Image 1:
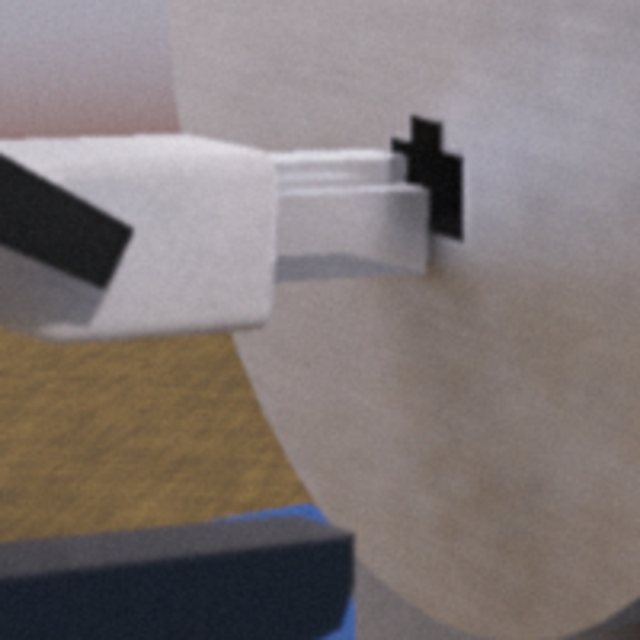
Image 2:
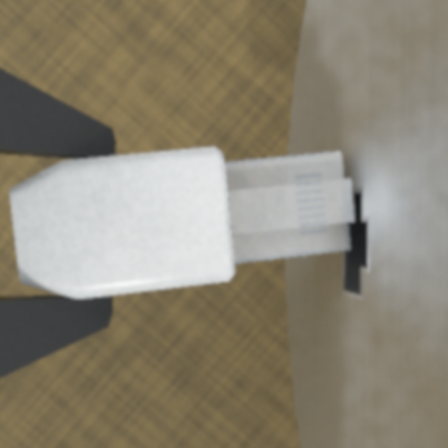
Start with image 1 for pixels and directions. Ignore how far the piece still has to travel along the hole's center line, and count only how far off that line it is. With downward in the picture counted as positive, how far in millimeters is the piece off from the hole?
+2.2 mm

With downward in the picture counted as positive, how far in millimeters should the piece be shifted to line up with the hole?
-2.2 mm

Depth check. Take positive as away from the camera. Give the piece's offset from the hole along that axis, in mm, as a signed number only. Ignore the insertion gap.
+5.5

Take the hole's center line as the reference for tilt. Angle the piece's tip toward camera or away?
toward

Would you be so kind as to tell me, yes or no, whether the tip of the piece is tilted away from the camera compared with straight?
Yes

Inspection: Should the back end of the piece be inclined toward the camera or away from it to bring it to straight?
The back end should be inclined 6° away from the camera.

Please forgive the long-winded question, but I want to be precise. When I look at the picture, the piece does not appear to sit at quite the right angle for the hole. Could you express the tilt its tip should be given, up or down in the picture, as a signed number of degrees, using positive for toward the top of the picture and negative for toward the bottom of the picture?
+3°

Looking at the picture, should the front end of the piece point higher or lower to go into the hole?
higher

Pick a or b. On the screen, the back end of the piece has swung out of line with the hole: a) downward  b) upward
b
